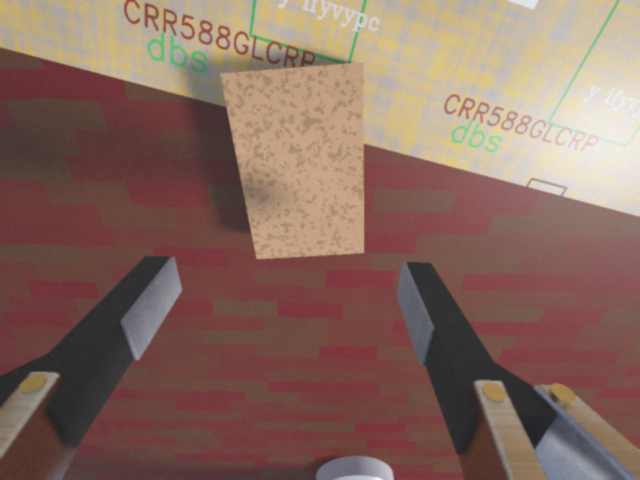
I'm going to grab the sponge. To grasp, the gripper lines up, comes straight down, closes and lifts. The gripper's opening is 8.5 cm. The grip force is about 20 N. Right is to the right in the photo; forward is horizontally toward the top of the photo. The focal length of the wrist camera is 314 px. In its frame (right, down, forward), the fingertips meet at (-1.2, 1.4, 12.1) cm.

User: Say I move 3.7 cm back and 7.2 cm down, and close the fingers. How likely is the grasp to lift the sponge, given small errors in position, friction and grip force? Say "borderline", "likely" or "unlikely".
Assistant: unlikely

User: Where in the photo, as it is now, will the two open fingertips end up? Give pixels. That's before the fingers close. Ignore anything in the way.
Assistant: (236, 255) and (368, 259)
